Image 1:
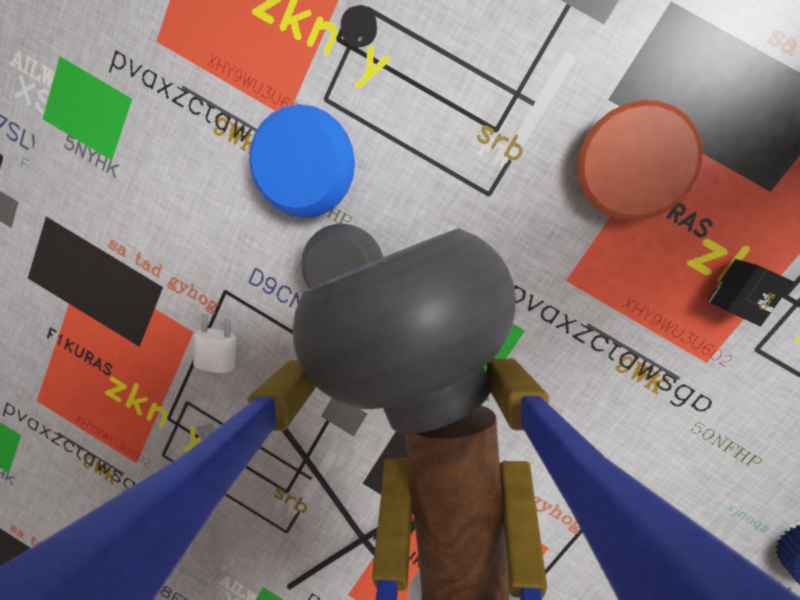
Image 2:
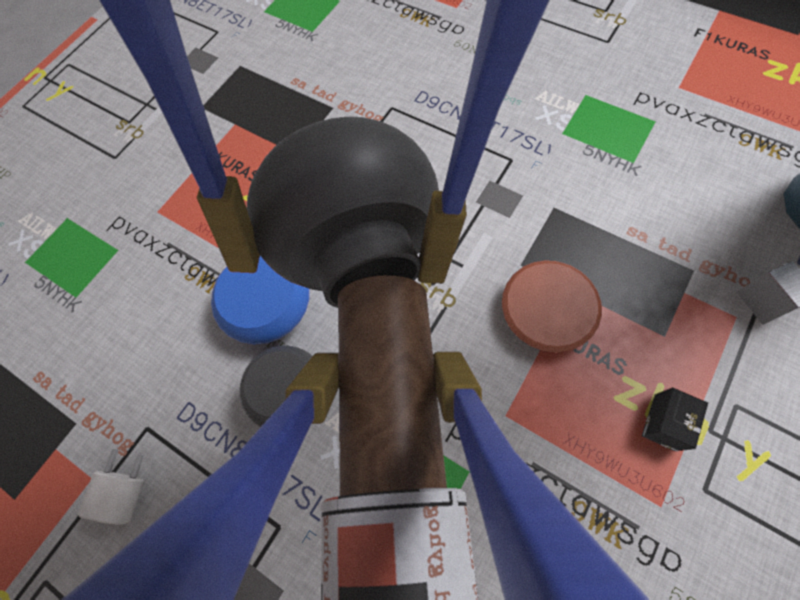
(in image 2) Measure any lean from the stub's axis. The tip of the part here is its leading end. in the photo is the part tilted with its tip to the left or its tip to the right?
right
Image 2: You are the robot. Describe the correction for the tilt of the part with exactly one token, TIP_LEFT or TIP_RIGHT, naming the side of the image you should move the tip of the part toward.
TIP_LEFT
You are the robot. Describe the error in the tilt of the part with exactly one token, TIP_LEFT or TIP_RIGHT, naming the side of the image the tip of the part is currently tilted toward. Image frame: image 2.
TIP_RIGHT
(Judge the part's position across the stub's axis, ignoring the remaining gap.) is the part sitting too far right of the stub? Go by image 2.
no
